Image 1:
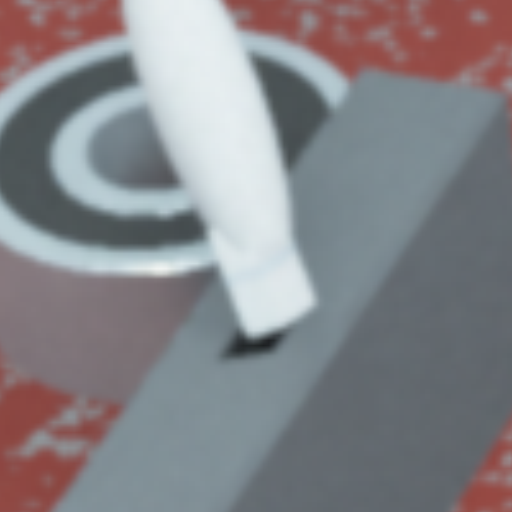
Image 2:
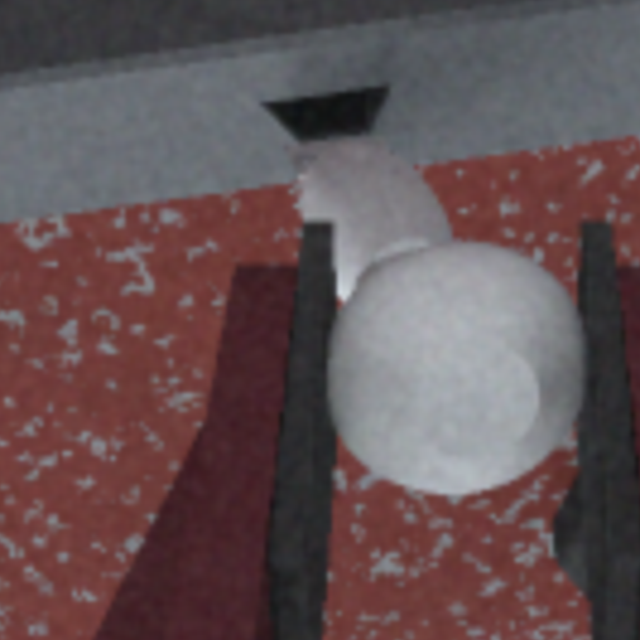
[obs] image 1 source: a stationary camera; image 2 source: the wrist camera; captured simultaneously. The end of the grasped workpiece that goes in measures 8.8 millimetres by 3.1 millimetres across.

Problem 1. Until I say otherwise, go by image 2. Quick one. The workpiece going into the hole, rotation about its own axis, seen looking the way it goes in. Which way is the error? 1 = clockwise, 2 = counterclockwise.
1

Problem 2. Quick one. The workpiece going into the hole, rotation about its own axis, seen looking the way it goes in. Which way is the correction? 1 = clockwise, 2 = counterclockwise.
2

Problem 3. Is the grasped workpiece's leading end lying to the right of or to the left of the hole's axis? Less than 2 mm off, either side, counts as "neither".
neither

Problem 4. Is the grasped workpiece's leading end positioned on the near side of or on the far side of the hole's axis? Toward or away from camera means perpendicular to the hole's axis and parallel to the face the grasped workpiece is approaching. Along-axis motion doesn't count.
Far side

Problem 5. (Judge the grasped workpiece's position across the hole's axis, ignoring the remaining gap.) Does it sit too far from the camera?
Yes.

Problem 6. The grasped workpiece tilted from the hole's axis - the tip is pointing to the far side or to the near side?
Far side

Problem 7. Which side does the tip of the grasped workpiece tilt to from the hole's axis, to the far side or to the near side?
Far side

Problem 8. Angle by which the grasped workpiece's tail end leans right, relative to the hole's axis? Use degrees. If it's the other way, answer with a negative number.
9

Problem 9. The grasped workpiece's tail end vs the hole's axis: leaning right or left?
Right
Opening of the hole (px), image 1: (264,328)
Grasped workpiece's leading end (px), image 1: (287,316)
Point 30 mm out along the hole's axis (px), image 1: (226,71)
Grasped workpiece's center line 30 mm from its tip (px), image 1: (177,25)
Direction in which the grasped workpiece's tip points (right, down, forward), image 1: [0.34, 0.90, 0.27]
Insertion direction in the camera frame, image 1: [0.10, 0.77, 0.62]
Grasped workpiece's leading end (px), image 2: (332,156)
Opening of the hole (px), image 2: (330,116)
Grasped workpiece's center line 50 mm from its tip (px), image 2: (447,350)
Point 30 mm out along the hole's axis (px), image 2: (322,361)
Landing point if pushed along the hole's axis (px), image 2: (333,141)
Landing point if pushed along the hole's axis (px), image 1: (289,334)
